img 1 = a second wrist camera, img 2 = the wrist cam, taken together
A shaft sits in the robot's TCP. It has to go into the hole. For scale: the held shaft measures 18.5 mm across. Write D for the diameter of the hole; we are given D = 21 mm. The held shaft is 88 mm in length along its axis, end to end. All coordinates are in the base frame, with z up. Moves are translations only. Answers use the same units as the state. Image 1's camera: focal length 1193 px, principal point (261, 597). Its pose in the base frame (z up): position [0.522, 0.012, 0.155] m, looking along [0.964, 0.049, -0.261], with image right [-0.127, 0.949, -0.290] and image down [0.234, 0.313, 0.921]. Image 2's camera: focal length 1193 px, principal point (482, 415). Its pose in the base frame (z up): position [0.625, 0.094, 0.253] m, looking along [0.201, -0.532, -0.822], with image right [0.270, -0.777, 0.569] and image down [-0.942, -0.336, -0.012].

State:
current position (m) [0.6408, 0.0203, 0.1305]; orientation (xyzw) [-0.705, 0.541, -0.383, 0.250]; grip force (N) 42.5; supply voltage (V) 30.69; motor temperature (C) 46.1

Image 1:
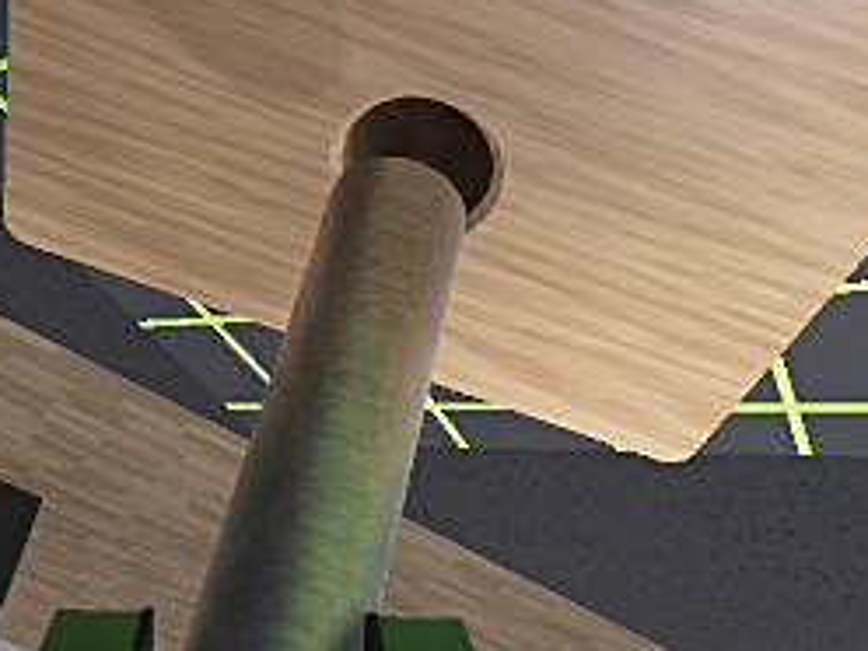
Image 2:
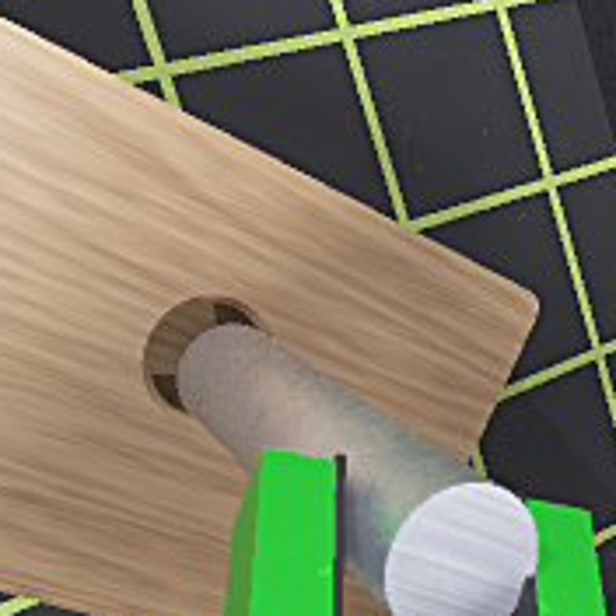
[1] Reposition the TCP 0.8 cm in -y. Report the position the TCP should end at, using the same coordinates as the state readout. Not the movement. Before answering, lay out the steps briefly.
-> Now at [0.6408, 0.0203, 0.1305]
Move by [0.0000, -0.0080, 0.0000]
x: 0.6408 + 0.0000 = 0.6408
y: 0.0203 - 0.0080 = 0.0123
z: 0.1305 + 0.0000 = 0.1305
So: [0.6408, 0.0123, 0.1305]
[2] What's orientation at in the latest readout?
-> [-0.705, 0.541, -0.383, 0.250]
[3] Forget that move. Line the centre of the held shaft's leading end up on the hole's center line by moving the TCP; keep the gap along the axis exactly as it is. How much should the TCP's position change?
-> [0.0001, 0.0008, 0.0000]
